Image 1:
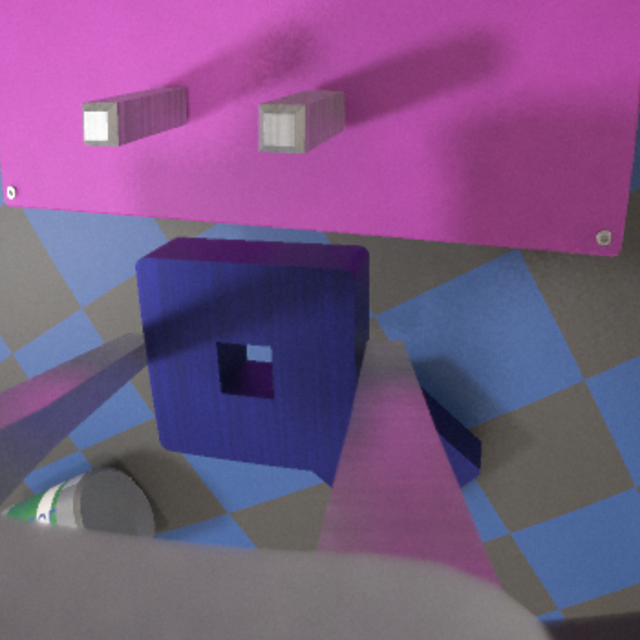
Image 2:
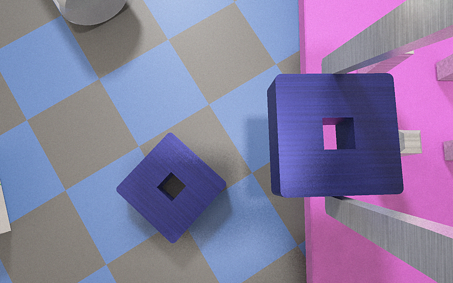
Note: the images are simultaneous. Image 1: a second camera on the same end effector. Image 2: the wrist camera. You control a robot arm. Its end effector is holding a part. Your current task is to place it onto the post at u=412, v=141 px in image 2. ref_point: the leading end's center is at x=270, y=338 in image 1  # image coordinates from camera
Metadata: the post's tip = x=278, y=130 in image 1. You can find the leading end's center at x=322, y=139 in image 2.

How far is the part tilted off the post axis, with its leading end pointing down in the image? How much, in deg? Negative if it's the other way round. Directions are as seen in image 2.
-1.8

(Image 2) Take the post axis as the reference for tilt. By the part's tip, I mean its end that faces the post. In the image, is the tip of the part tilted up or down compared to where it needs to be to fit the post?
up

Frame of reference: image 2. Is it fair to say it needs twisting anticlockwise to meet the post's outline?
No

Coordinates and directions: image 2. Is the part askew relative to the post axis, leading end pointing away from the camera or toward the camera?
toward

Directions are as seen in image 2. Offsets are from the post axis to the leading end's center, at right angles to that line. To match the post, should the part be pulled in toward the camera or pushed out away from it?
Pushed out

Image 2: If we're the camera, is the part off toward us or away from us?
toward us

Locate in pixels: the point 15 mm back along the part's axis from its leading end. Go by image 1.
x=246, y=369

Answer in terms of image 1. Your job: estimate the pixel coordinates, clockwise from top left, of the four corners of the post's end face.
x=263, y=113, x=294, y=114, x=294, y=146, x=263, y=145

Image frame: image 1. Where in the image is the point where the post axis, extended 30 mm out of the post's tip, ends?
x=220, y=155

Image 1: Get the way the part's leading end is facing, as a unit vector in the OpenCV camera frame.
[0.12, -0.28, 0.95]

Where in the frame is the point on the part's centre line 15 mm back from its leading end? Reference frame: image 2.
x=337, y=133

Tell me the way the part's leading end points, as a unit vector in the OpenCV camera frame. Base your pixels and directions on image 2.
[-0.06, 0.12, 0.99]

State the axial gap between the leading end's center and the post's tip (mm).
10.7 mm

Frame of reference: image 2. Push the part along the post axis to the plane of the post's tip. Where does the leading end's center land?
x=314, y=142

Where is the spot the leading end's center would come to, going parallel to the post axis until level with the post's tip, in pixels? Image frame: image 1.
x=285, y=318

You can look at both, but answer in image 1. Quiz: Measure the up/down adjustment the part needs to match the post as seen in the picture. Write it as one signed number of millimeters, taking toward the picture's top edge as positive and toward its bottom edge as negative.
+42.6 mm

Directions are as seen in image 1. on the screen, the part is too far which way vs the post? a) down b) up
a
